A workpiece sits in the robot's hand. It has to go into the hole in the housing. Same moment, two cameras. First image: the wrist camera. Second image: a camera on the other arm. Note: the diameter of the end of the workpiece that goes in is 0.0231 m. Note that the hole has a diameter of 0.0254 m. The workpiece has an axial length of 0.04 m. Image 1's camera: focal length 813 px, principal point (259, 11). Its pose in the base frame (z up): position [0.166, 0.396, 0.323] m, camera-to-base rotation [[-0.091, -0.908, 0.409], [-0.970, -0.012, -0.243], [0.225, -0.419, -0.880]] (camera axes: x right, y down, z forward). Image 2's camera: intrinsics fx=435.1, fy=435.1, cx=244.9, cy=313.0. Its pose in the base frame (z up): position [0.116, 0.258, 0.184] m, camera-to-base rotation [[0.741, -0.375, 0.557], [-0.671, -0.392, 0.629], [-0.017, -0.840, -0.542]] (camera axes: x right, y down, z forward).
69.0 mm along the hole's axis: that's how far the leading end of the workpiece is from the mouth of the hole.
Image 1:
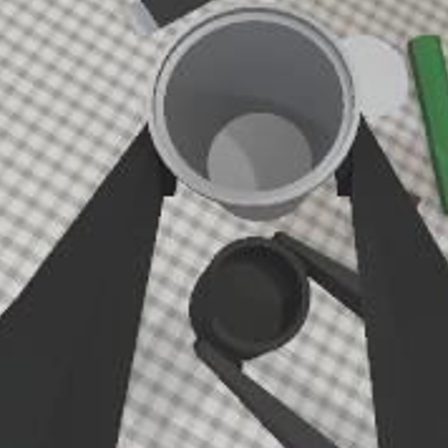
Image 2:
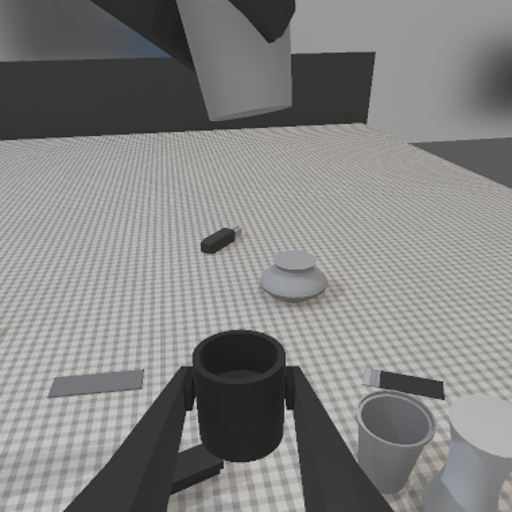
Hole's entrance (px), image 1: (256, 292)
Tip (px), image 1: (260, 164)
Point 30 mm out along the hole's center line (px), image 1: (278, 274)
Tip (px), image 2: (250, 113)
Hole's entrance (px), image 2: (238, 354)
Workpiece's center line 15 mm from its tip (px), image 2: (241, 52)
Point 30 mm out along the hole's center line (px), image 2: (235, 268)
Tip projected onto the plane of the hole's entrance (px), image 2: (254, 324)
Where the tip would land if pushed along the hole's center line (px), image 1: (215, 234)
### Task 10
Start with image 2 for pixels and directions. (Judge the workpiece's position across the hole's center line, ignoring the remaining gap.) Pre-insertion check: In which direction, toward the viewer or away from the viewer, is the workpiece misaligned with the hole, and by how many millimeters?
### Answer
Away from the viewer, 18 mm
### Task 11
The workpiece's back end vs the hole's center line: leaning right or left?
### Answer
Left
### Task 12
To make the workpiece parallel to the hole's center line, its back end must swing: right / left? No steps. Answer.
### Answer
Right
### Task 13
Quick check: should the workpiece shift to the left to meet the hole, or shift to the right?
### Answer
It should shift to the left.
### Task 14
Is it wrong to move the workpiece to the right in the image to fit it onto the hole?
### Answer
Yes
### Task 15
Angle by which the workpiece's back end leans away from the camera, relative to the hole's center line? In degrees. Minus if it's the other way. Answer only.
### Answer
9
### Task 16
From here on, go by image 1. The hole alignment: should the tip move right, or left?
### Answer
Right
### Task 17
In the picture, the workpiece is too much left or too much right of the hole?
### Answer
Too much left
